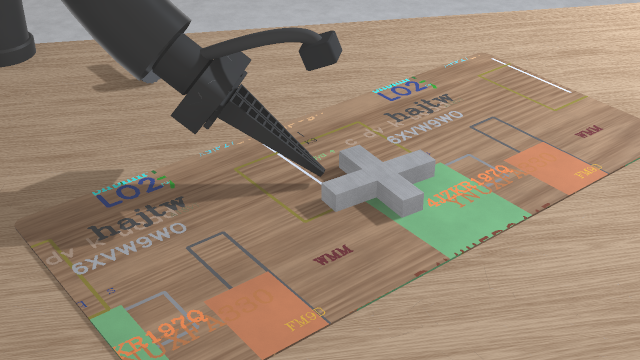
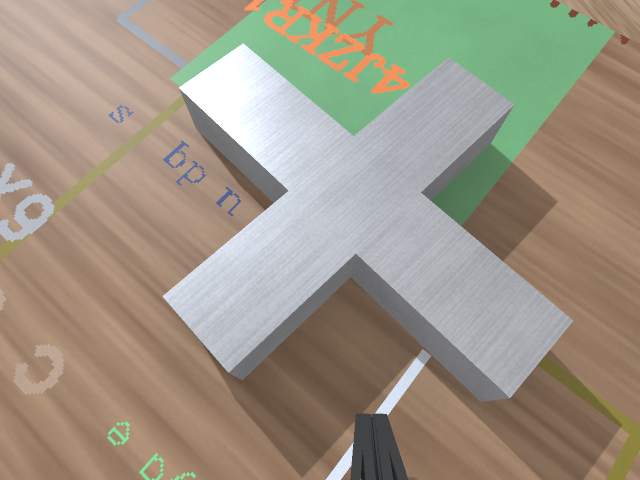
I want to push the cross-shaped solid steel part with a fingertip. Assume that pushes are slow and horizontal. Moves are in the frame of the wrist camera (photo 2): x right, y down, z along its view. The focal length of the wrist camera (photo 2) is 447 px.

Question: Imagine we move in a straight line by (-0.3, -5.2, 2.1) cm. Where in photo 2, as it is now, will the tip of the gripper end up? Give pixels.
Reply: (353, 214)

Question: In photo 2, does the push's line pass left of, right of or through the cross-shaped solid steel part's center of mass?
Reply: Through it

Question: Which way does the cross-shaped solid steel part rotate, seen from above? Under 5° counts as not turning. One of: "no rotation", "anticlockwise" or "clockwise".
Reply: no rotation
